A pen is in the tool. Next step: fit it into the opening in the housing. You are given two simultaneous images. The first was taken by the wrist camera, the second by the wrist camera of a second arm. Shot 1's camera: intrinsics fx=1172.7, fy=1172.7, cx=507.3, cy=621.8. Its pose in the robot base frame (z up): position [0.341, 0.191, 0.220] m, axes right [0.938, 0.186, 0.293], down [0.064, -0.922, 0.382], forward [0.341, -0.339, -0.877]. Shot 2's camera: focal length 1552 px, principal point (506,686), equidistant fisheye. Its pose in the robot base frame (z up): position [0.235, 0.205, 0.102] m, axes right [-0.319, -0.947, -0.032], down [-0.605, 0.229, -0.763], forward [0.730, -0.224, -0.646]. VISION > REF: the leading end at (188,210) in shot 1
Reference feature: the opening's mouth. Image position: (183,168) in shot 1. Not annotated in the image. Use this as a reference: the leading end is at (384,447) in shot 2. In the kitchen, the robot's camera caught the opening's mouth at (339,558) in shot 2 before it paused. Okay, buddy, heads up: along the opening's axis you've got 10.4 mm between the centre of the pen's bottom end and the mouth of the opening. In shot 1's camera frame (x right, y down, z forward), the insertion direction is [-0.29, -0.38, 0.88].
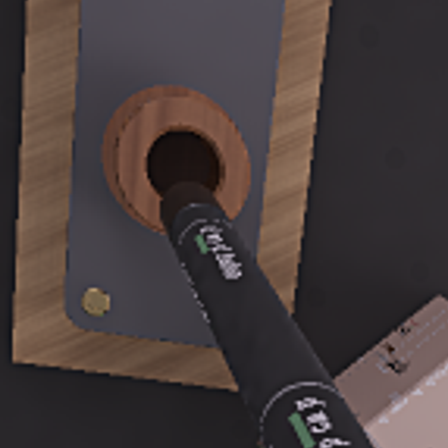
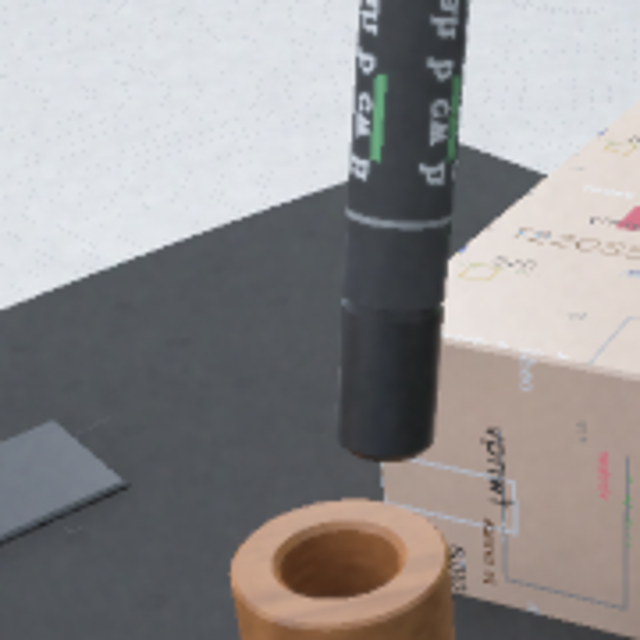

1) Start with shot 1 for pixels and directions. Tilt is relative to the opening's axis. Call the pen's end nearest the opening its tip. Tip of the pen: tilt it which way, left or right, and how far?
3.9° to the right
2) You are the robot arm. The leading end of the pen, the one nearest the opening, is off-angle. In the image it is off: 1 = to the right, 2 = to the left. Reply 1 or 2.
2
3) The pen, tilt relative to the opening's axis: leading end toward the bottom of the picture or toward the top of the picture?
up
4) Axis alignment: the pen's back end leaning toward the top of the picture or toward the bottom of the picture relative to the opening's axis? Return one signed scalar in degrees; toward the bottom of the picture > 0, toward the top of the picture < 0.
10.3
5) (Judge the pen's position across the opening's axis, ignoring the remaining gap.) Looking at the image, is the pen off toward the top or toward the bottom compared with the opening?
It's off toward the bottom of the image.
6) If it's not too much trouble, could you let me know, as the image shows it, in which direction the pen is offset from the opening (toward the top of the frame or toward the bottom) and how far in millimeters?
Toward the bottom of the frame, 5.4 mm
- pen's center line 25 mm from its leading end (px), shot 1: (215,259)
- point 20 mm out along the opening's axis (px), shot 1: (190,174)
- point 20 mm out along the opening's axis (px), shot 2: (317,369)
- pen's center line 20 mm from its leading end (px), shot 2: (398,233)
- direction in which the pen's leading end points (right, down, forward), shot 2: [-0.09, 0.85, 0.52]
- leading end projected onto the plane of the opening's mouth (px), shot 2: (392,541)
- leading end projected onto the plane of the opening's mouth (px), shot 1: (185,205)
